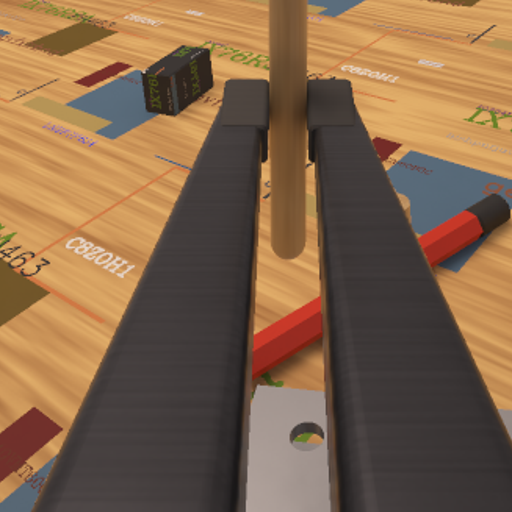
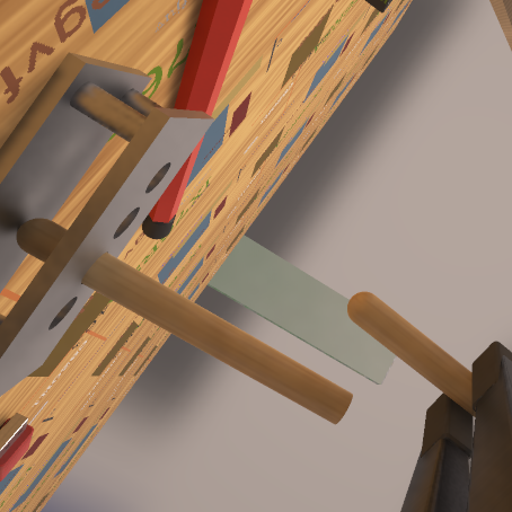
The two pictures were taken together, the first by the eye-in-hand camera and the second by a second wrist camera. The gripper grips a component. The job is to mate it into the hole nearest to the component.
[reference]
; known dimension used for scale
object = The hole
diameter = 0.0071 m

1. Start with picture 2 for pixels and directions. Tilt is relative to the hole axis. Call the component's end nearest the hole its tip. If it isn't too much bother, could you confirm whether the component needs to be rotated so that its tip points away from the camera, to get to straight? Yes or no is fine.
No
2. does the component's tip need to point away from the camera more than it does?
no
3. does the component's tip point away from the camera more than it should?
yes
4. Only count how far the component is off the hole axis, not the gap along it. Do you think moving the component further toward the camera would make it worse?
Yes
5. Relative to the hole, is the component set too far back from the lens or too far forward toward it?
Too far forward toward the lens, 0.6 mm.
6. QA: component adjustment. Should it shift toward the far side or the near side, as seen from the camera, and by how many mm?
Far side, 0.6 mm
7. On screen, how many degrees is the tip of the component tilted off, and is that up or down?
6°, up
